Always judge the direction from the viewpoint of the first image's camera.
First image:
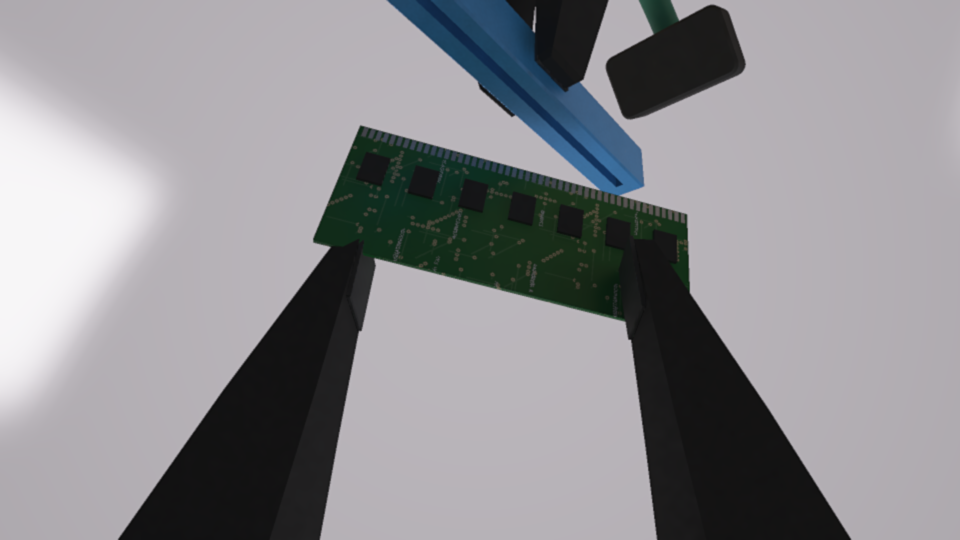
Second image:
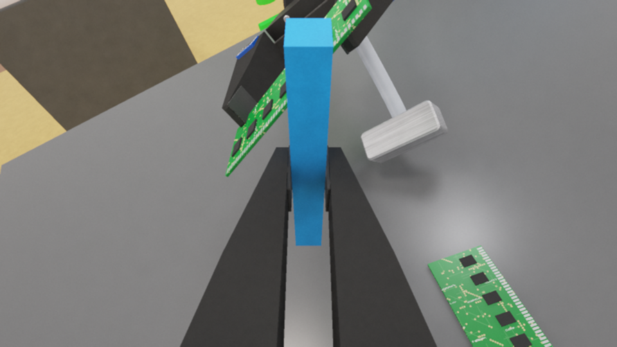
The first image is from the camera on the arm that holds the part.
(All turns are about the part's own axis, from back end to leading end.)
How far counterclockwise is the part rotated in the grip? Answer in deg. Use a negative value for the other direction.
-12

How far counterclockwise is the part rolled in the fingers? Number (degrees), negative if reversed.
-12
